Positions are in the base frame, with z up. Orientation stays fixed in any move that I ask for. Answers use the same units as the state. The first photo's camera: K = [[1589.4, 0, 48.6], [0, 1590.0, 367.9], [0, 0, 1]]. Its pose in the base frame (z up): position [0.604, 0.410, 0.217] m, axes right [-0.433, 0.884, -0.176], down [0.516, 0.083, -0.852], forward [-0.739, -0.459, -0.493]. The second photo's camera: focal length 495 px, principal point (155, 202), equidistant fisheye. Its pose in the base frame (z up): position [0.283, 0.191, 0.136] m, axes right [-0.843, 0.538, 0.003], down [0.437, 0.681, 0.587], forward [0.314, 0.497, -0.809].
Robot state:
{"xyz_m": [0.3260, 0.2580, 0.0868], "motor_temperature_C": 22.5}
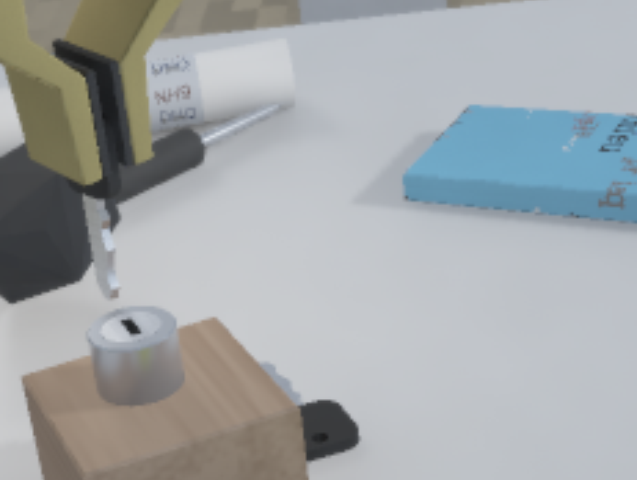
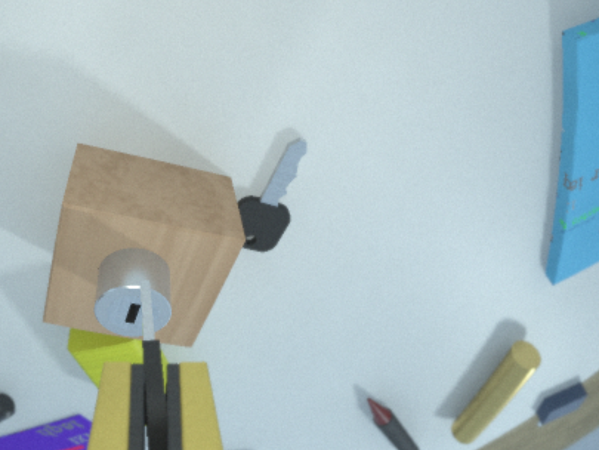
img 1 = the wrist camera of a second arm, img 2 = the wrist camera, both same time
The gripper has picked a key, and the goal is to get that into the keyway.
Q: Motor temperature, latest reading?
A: 22.5 C

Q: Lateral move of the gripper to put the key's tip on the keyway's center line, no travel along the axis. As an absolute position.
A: [0.3352, 0.2666, 0.0868]

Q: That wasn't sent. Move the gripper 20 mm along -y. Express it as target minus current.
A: [0.0000, -0.0200, 0.0000]
